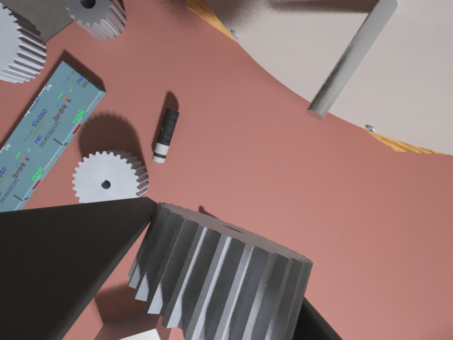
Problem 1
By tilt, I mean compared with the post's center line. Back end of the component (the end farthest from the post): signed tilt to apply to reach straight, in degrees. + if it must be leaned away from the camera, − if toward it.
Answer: 14°
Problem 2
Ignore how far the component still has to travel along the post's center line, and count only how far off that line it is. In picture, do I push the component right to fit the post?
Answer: Yes
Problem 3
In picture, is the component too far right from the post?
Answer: No
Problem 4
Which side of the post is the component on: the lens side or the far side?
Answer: the lens side
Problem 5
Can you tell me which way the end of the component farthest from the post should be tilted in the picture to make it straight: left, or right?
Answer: Left
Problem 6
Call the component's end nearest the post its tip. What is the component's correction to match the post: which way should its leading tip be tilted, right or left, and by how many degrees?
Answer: Right, 14 degrees
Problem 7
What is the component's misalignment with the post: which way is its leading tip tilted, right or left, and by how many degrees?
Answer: Left, 14 degrees
